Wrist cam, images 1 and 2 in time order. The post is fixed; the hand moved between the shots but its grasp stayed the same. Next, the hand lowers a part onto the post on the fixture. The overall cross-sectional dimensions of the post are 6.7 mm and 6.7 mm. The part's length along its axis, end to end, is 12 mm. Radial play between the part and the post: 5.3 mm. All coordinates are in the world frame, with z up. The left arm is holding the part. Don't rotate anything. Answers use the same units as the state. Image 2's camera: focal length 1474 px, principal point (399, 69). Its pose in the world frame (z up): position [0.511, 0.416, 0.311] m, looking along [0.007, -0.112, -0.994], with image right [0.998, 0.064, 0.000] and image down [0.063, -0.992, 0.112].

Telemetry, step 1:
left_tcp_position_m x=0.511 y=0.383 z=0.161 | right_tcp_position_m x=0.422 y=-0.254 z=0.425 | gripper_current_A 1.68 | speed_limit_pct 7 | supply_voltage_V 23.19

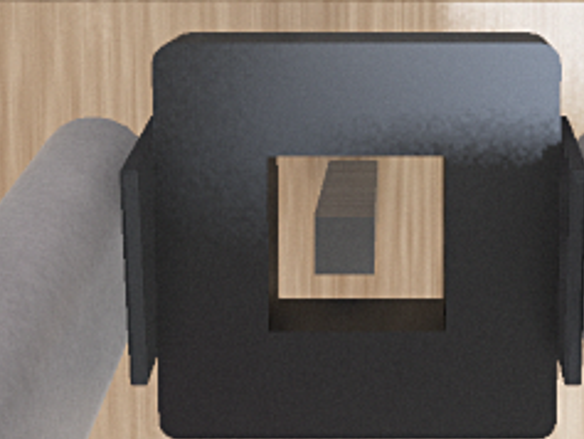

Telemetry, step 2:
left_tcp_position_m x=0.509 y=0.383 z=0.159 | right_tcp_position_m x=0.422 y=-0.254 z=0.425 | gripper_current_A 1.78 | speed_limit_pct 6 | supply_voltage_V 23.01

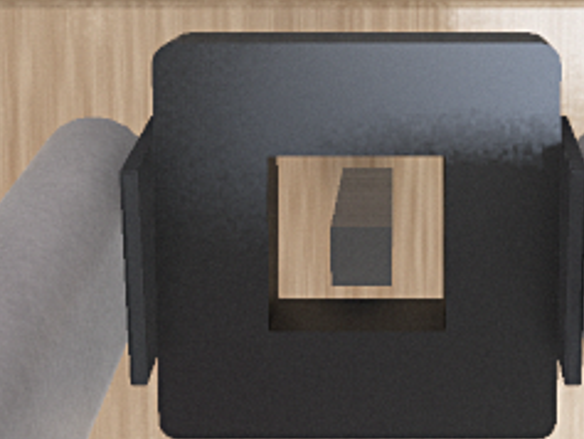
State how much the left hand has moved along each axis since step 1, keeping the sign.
x=-0.002 y=0.000 z=-0.002
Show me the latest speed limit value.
6%
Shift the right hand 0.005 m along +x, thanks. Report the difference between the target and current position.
x=0.005 y=0.000 z=0.000
